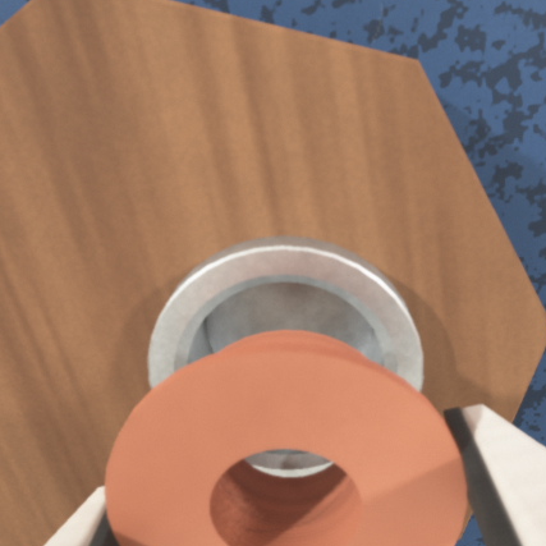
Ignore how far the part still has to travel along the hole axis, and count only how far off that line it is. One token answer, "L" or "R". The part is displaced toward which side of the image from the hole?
R
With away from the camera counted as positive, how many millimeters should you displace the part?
-3 mm
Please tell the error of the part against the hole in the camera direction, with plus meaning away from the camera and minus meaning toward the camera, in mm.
+3 mm
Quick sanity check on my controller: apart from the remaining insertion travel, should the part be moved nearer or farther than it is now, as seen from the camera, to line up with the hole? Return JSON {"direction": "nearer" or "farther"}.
{"direction": "nearer"}
